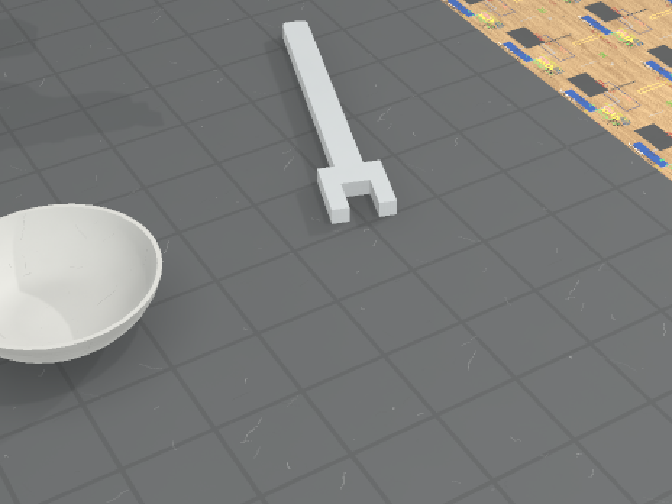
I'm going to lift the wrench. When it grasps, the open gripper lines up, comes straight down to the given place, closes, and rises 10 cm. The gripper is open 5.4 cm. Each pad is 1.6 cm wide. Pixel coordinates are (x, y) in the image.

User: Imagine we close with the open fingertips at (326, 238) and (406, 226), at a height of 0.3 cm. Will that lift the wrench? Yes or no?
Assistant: No
